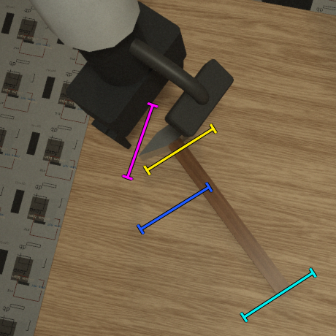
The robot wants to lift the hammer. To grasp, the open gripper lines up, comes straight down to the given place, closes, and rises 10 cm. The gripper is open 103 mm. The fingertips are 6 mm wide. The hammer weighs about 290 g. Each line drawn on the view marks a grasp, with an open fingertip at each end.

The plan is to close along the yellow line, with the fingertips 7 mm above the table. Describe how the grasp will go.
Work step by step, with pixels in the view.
Open fingertips: (147, 170) and (213, 128)
Way in: clear.
The fingers overlap it by 9 mm from their tips.
Width at the pads: 19 mm
Once gripped, the pads press on it head-on.
Weight: about 290 g
Center of mass: (181, 148), 2 mm horizontally from the middle of where it's gripped
The pads can hold that.
Answer: It's held firmly, and lifts cleanly.
